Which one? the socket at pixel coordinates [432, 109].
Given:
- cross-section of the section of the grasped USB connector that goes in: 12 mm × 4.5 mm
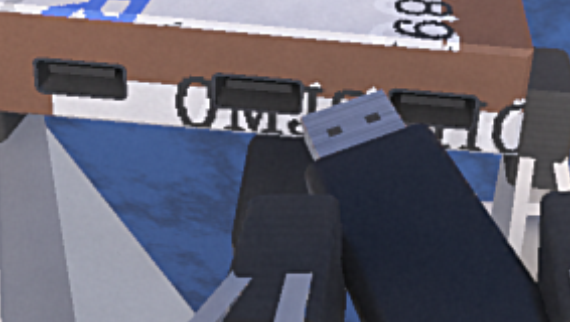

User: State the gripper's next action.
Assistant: Tilt the grasped USB connector's rear end 21.9° left, pivoting on its tip. Turn it 14.0° clockwise, as seen from its rear end. Move the grasped USB connector 12.6 mm right and 4.0 mm away from the camera. Then guide it straight in.
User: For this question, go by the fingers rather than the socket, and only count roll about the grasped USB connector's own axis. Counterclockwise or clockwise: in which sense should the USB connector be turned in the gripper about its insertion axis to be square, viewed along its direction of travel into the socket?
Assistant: Clockwise
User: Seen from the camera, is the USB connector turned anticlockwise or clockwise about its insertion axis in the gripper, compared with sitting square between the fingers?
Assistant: Anticlockwise
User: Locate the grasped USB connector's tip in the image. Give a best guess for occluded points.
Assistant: (344, 115)
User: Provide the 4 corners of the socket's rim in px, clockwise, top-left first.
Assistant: (391, 90), (476, 98), (472, 127), (388, 120)
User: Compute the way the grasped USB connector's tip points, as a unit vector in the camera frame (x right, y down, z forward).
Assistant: [-0.36, -0.41, 0.84]
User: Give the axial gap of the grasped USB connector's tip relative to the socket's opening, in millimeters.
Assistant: 9.7
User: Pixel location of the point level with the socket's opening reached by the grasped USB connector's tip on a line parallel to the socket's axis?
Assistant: (350, 79)
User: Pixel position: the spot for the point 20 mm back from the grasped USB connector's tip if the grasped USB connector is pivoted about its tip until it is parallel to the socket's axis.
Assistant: (328, 207)
